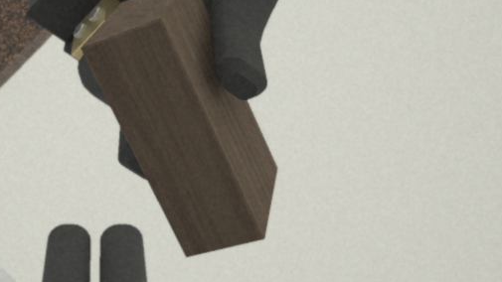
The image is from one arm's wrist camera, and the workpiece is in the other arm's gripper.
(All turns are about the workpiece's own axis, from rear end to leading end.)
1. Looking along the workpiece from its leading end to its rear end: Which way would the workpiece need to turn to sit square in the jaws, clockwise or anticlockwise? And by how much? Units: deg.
Anticlockwise, 22.6°
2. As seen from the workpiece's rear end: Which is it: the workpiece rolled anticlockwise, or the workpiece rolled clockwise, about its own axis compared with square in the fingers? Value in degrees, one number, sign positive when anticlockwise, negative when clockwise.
22.6
